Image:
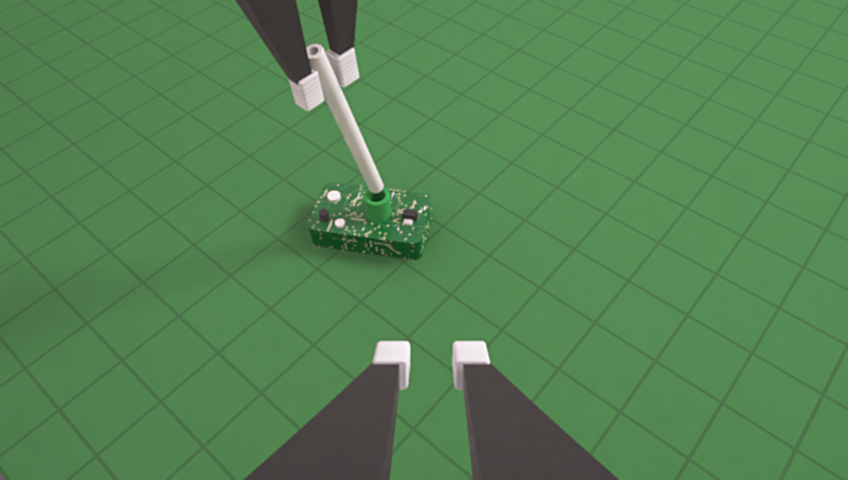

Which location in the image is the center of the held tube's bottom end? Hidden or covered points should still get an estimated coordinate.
(376, 186)
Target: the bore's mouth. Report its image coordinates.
(376, 195)
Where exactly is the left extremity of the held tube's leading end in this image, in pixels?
(369, 188)
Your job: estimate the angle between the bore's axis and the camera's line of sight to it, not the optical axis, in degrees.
43°
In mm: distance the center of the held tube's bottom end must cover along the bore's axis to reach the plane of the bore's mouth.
3.4 mm
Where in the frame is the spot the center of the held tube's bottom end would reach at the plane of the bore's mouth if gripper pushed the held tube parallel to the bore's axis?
(376, 191)
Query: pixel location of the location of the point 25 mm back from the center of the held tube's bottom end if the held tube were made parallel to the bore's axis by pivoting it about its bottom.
(371, 152)
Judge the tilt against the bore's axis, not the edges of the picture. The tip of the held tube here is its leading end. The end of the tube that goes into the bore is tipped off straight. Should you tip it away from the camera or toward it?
toward
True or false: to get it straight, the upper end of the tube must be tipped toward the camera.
False
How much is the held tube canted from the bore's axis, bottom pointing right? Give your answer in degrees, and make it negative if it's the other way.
10
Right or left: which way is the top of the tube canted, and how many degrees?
Left, 10 degrees
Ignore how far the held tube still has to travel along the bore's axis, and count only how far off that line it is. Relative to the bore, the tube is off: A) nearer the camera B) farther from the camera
B
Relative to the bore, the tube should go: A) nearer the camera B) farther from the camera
A
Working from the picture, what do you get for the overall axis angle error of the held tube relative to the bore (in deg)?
14°
